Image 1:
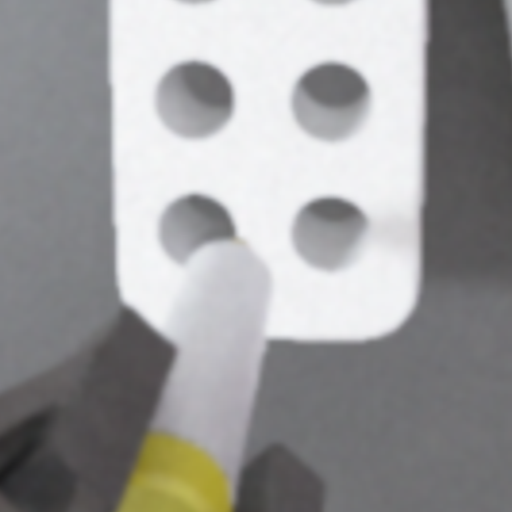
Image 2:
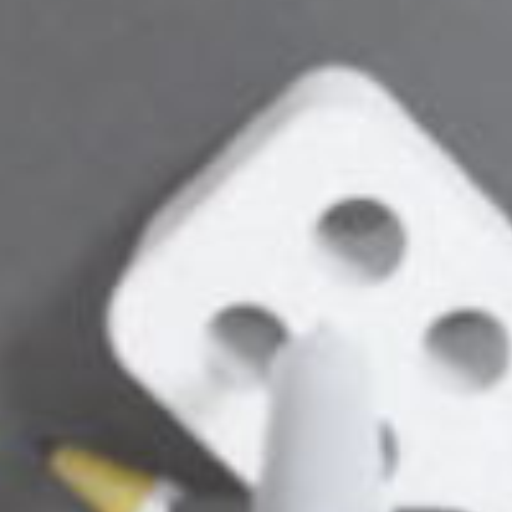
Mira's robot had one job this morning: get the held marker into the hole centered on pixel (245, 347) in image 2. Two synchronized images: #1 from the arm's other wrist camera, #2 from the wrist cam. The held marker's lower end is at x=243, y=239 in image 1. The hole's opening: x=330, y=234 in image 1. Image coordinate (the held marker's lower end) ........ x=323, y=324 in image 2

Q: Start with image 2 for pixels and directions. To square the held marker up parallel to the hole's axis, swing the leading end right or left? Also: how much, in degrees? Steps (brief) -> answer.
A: Leading end at x=323, y=324
50 mm back along its center line: x=320, y=437
If it were straight, that would be at x=320, y=437
The difference has a component of 0.0 px left
At about 7.69 px/mm, that's 0.0 / 7.69 = 0.0 mm
Its rear end leans asin(0.0 / 50) = 0° that way
Final answer: 0°
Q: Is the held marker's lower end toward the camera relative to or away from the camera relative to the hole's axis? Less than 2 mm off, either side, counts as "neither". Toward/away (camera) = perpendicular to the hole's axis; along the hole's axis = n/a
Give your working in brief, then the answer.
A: Image 2: leading end at x=323, y=324, hole at x=245, y=347
Image 1: leading end at x=243, y=239, hole at x=330, y=234
Let g be the gap along the axis, d the offset away from image 2's camera, and s the offset to the right in image 2
s ≈ 12.4 mm
In image 2 it looks -5.8 mm out along the axis: 0.31 g + 0.95 d - 0.07 s = -5.8
In image 1 it looks 2.4 mm out along the axis: 0.28 g - 0.66 d - 0.69 s = 2.4
Solving: g = 15.2 mm, d = -10.2 mm
Final answer: Toward
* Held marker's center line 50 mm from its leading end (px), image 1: x=212, y=335
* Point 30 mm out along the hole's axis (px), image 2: x=235, y=407
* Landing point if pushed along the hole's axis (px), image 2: x=324, y=298
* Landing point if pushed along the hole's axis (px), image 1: x=250, y=218
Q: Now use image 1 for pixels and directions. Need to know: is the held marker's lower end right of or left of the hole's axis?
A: Left
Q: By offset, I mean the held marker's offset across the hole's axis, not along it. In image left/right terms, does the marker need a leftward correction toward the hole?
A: No
